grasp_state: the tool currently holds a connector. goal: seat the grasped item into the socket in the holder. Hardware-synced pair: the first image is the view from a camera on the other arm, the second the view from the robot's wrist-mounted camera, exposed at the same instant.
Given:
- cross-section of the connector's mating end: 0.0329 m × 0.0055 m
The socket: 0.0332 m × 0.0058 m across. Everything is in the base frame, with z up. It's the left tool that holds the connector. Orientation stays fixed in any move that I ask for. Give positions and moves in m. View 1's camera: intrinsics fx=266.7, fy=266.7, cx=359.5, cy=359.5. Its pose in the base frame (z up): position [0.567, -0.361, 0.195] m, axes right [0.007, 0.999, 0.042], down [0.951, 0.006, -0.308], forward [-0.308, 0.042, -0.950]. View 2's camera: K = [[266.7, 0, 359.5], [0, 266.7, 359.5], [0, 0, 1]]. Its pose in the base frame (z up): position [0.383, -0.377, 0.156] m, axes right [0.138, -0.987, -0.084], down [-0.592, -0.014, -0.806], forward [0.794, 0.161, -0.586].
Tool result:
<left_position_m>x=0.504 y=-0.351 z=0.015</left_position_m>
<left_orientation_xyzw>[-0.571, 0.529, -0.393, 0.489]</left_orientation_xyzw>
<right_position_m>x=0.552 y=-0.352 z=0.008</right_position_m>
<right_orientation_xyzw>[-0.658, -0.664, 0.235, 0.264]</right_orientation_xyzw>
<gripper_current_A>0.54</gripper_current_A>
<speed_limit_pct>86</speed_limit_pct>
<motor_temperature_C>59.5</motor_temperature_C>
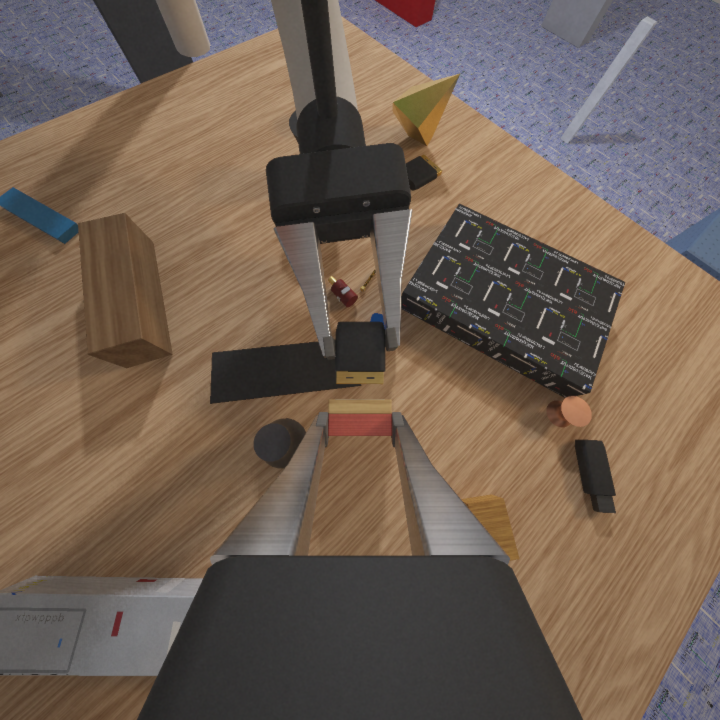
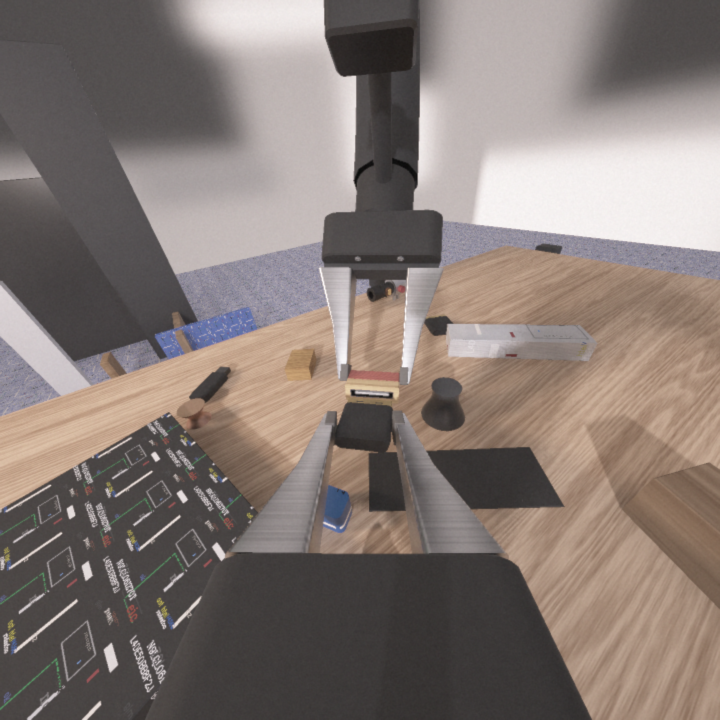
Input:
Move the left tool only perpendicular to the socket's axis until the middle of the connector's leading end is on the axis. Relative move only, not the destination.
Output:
x=0.000 y=0.000 z=0.000
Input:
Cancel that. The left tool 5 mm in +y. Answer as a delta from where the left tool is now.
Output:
x=0.000 y=0.005 z=0.000
